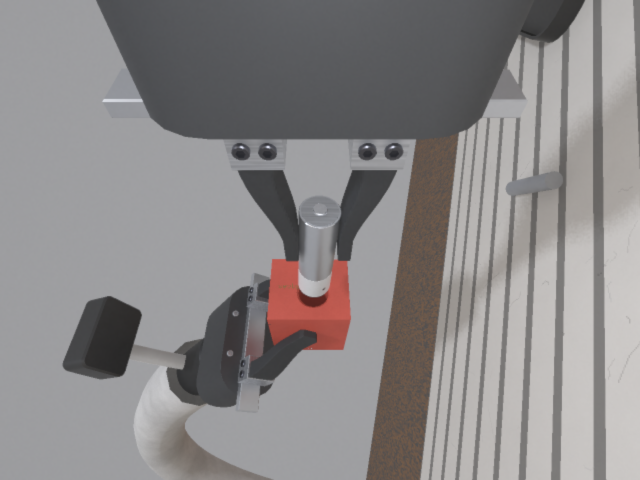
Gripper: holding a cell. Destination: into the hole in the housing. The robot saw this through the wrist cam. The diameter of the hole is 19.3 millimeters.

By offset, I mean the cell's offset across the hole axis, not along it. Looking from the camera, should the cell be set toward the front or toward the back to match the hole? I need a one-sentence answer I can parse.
It should be set toward the back.
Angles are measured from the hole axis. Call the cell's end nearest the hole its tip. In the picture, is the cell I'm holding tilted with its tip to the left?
Yes
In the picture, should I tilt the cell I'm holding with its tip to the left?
No
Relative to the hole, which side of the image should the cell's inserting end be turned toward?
Right
